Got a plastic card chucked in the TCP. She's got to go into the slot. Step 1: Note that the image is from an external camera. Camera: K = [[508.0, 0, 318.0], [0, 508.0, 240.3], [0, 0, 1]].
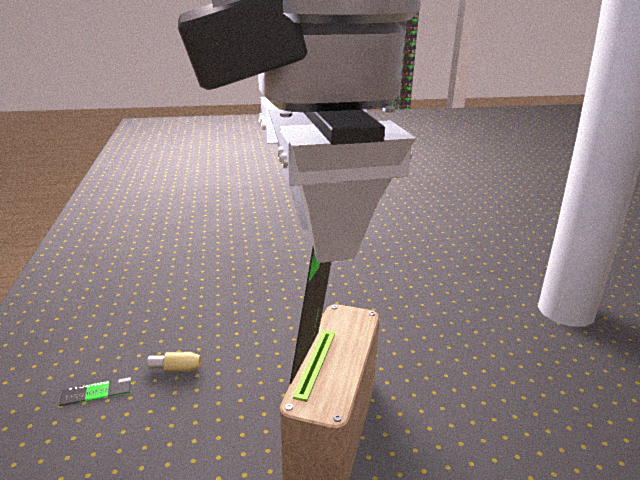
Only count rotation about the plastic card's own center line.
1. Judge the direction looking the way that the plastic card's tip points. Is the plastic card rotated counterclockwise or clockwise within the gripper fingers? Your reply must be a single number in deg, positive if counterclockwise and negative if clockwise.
-29
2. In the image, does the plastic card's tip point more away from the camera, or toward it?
Away
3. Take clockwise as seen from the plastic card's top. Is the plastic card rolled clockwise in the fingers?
Yes
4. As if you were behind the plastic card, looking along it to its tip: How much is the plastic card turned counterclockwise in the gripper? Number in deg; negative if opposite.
-29
